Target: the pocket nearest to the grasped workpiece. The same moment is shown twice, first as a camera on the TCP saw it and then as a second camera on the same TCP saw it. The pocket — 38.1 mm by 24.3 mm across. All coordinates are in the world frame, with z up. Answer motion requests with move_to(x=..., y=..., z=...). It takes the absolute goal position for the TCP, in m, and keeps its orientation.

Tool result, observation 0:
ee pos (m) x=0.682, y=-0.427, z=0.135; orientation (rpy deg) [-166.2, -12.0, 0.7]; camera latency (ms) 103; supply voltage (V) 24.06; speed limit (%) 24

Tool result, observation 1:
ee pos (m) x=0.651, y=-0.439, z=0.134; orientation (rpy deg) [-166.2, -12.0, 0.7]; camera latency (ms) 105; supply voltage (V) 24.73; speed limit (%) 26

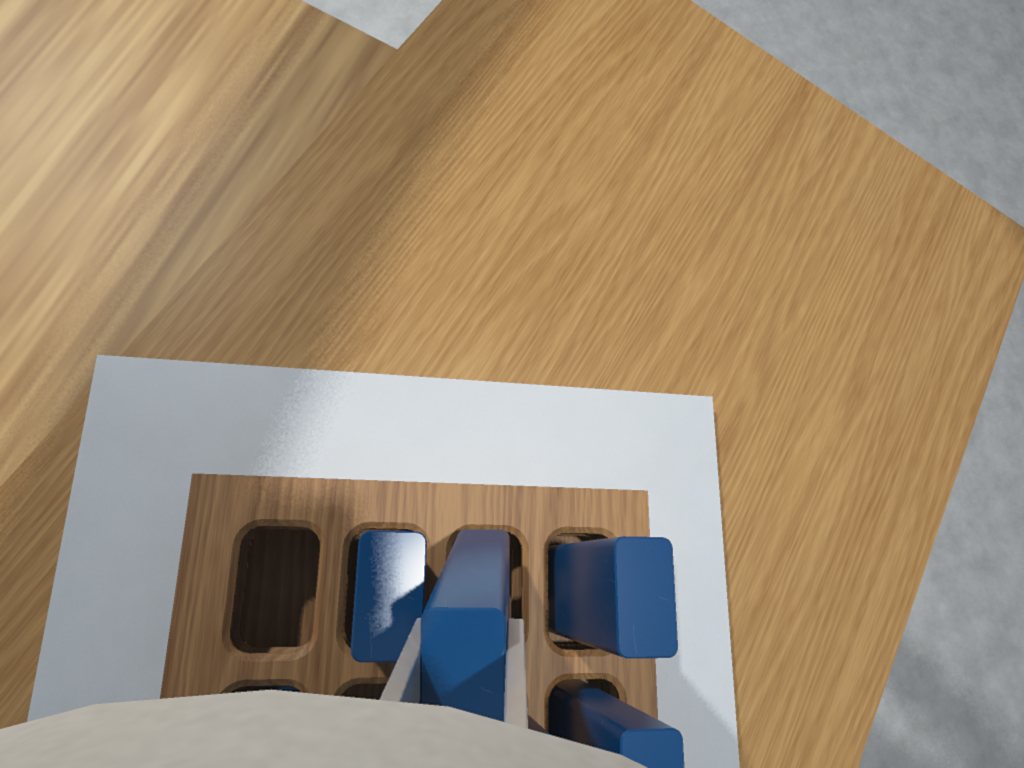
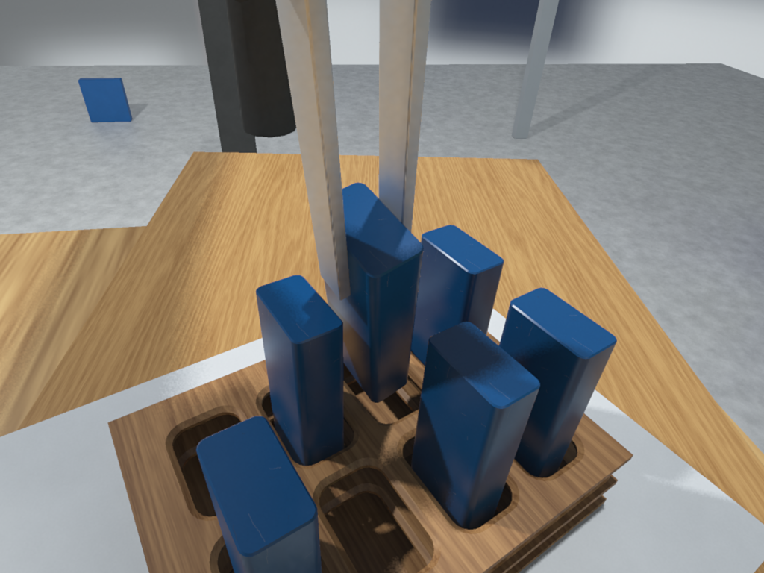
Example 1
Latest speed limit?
26%
